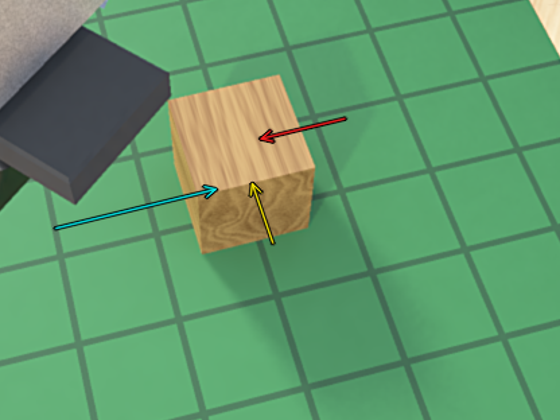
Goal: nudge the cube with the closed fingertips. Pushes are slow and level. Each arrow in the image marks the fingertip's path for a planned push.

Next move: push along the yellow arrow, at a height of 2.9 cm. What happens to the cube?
It slides along with almost no turn.

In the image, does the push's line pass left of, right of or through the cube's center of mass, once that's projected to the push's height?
Through it

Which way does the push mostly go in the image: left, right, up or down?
up

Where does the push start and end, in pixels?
From [273, 243] to [252, 183]
